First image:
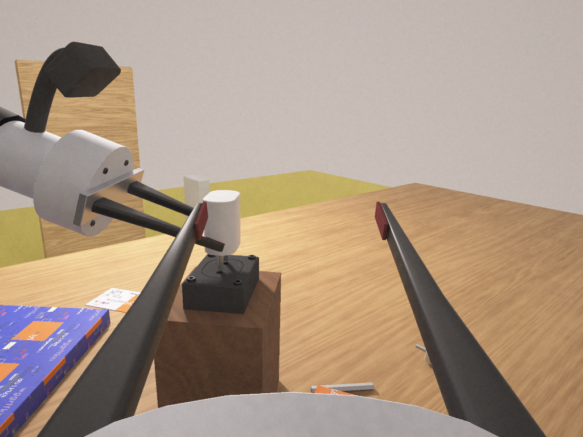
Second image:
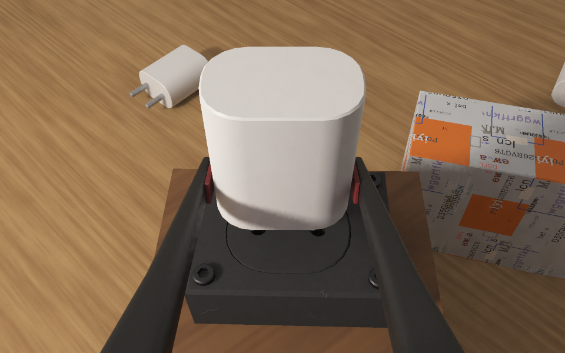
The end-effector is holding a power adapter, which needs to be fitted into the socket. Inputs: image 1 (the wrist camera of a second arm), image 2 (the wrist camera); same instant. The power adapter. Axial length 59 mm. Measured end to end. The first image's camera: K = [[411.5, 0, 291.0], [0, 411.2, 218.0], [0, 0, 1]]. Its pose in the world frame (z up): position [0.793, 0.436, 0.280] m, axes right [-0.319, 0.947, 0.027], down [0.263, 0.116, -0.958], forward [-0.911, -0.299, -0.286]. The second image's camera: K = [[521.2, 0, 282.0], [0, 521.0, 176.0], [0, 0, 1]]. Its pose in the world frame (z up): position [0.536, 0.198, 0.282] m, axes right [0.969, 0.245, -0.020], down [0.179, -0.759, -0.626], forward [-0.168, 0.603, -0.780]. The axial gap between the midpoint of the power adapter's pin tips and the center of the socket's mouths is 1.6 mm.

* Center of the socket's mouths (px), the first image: x=222, y=267
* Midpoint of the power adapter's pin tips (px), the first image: x=223, y=265
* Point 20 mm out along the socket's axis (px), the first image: x=222, y=244
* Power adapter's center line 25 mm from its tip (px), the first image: x=223, y=236
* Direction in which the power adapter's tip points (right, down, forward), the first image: [-0.03, 0.95, 0.31]
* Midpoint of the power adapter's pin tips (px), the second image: x=282, y=225
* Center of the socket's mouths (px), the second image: x=288, y=228
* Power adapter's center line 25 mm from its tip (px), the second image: x=282, y=175
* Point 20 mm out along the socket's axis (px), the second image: x=287, y=190
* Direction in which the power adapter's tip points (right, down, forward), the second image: [0.00, 0.63, 0.78]
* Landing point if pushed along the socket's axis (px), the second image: x=282, y=228
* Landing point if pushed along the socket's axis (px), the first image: x=223, y=266

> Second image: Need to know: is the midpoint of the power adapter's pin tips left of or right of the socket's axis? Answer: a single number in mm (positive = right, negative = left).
-2

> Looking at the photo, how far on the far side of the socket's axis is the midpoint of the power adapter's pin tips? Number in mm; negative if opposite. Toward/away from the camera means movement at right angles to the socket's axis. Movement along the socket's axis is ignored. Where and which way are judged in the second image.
0

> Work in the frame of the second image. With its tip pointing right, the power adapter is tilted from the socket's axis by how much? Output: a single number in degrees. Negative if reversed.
-1

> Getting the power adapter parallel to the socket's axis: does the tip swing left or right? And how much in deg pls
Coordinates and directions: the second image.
1° right

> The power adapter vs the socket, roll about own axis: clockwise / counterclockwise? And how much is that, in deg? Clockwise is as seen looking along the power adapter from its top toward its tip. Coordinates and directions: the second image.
2° counterclockwise

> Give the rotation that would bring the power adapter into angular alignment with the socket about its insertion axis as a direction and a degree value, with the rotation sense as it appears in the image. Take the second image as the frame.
clockwise 2 deg
